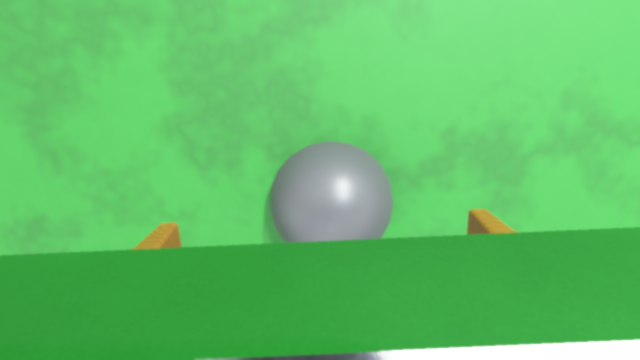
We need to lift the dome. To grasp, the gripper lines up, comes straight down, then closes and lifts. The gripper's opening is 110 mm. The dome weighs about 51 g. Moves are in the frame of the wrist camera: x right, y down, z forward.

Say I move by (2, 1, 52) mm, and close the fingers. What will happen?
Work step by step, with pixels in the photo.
Open fingertips: (220, 224) and (434, 215)
Their height above the table: 21 mm
Way in: clear.
The fingers overlap it by 14 mm from their tips.
They meet a corner or a slope.
That's too steep for friction to hold.
Answer: It slips out of the fingers as they lift.

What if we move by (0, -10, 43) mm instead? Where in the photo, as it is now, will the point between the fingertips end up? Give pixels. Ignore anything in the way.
(322, 200)

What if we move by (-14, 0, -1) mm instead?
(286, 232)
